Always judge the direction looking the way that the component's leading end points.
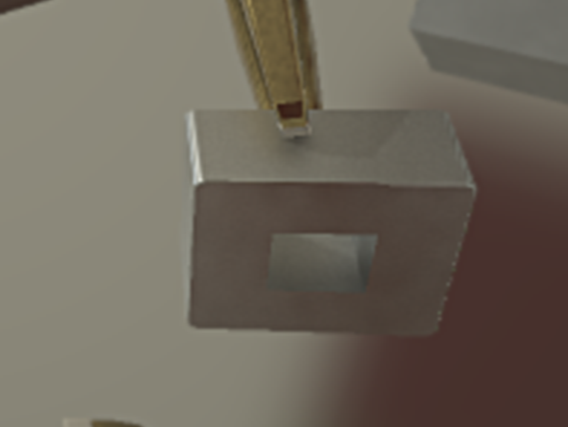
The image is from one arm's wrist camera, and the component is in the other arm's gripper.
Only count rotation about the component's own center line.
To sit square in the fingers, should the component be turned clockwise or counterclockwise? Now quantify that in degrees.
clockwise, 12 degrees

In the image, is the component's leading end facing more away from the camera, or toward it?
toward
